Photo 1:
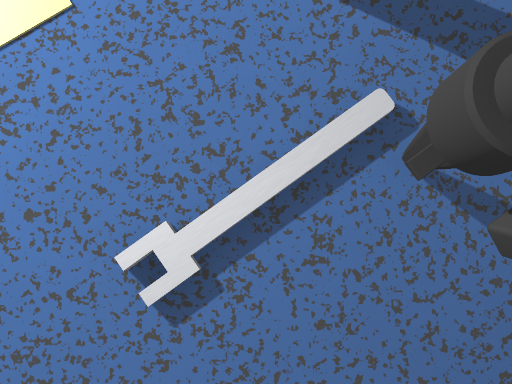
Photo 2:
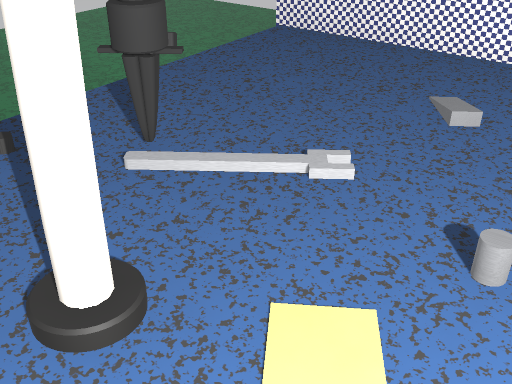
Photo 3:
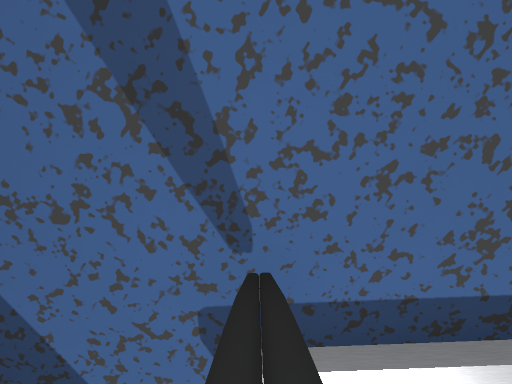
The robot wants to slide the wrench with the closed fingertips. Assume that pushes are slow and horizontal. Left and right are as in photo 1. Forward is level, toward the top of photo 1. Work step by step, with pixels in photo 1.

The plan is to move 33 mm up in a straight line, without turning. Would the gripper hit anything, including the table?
Path of the gripper's tip: [409, 160] to [424, 152]
Height above the table: 7 mm to 40 mm
Nothing is in the way.
Answer: No.
